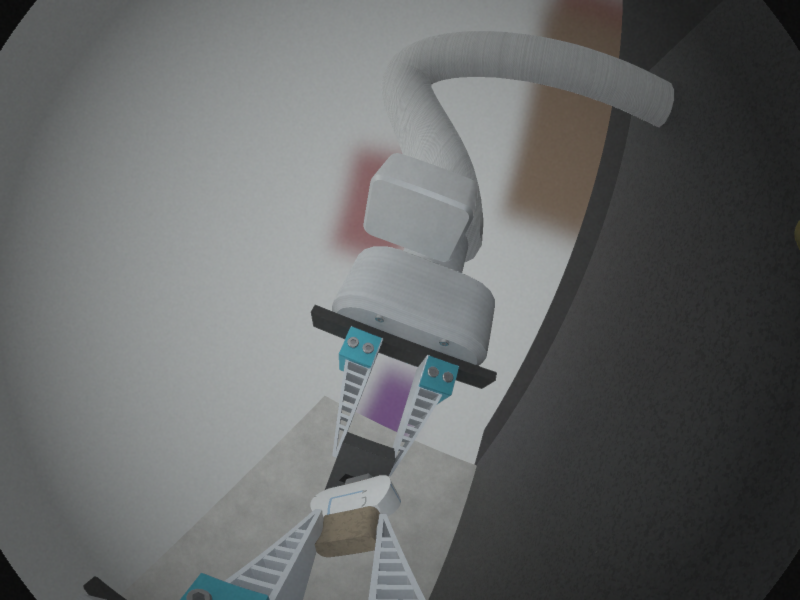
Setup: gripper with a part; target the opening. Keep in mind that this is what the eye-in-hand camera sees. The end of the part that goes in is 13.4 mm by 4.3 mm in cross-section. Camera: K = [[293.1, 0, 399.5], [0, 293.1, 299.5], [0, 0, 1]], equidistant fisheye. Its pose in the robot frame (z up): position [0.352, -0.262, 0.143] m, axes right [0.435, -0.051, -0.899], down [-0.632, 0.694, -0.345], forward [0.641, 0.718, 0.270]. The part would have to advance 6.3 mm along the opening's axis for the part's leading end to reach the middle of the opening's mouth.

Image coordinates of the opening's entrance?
[355, 481]

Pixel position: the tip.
[359, 479]

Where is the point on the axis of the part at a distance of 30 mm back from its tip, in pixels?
[349, 528]

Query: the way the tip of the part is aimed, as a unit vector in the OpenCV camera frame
[0.00, -0.02, 1.00]

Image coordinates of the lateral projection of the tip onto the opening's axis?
[353, 488]

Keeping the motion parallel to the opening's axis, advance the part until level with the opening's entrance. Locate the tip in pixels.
[361, 473]

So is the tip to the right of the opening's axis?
Yes

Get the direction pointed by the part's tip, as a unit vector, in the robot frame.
[0.65, 0.71, 0.27]

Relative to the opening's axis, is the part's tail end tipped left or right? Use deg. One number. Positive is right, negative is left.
-0.4

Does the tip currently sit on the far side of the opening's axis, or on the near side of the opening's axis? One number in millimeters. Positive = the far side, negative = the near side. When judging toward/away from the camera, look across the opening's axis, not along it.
-5

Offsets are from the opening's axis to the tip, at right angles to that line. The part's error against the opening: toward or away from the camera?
Toward

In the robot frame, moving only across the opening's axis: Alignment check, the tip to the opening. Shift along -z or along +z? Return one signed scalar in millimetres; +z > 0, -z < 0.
1

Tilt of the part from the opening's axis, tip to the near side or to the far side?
Near side

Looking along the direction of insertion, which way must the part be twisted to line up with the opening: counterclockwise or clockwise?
clockwise

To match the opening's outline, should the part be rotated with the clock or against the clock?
with

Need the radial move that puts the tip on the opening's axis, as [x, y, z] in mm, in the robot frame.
[-4.3, 2.5, 0.7]

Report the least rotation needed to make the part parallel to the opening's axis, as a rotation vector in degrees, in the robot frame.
[-3, -1, 10]
